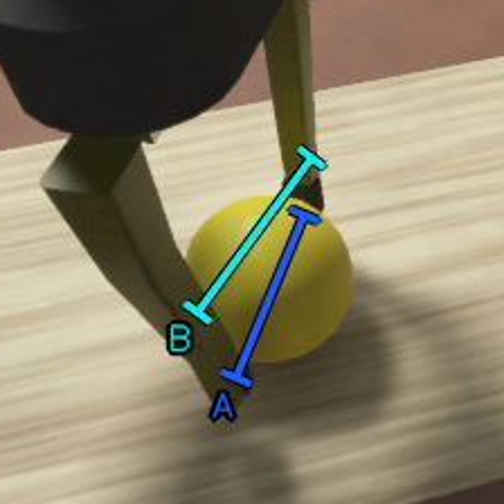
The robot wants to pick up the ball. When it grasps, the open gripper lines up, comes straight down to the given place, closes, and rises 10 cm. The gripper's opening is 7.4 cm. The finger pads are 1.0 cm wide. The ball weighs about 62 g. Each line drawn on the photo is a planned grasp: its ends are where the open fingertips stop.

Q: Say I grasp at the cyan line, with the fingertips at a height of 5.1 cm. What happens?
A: It slips out of the fingers as they lift.
